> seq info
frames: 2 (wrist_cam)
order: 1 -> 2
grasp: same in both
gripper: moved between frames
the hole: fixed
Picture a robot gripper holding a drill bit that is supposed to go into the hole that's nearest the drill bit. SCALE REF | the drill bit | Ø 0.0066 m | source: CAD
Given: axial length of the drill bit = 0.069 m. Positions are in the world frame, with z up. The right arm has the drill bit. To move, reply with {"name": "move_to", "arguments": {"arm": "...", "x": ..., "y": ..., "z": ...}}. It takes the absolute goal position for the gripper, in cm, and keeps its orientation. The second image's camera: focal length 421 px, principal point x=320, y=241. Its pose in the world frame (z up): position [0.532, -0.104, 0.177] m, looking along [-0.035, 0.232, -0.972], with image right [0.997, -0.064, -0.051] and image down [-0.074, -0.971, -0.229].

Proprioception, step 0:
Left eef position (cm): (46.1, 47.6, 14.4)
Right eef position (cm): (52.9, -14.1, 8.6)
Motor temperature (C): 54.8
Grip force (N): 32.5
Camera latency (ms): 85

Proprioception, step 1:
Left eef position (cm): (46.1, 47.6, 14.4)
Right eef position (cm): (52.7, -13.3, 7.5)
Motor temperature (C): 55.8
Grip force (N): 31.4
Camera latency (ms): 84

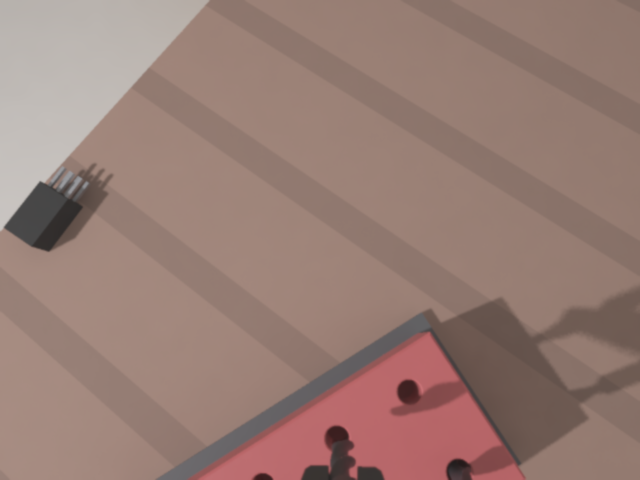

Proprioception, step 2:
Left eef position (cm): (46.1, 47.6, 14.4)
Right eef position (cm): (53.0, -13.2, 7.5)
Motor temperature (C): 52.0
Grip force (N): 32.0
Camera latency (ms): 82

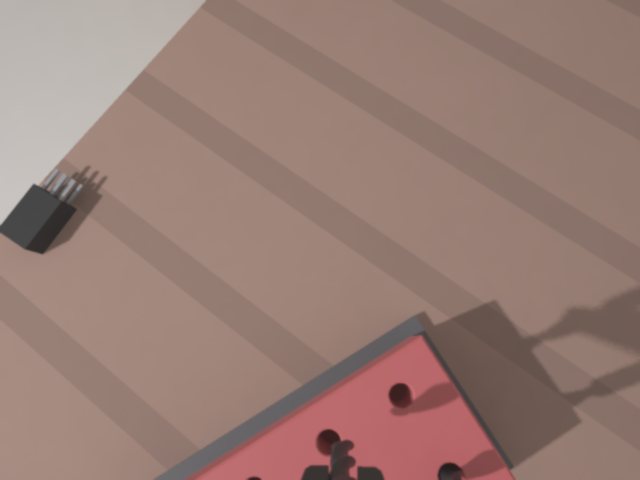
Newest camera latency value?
82 ms

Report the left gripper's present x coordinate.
46.1

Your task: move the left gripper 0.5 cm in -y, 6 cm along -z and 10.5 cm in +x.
{"name": "move_to", "arguments": {"arm": "left", "x": 56.6, "y": 47.1, "z": 8.4}}
